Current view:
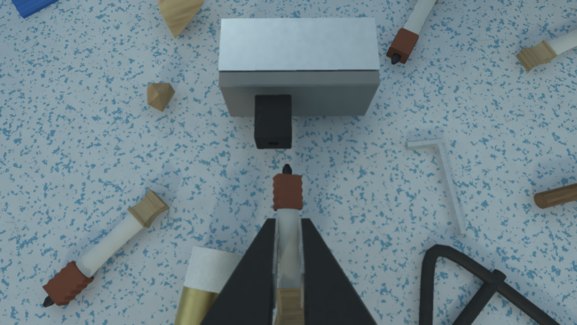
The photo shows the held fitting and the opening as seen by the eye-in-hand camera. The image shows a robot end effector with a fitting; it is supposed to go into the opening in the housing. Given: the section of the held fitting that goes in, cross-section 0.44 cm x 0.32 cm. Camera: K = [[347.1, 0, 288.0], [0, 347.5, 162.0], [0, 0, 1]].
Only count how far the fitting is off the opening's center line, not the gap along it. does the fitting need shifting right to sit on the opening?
no
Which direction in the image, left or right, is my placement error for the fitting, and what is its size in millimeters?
Right, 5.9 mm
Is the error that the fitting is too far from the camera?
Yes
